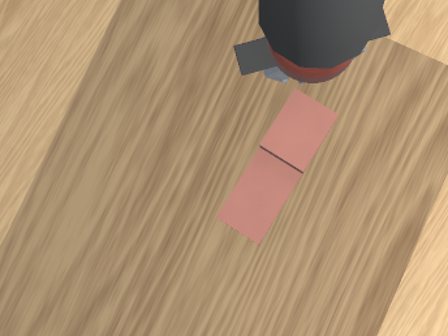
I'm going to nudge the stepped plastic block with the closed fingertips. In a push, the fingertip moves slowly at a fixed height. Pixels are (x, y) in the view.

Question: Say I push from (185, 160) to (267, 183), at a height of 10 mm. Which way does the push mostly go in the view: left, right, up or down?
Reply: right

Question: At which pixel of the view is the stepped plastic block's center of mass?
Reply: (283, 156)

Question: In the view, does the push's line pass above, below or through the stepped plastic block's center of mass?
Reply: Below it

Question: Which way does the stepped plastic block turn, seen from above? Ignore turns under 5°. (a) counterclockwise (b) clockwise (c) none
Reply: a
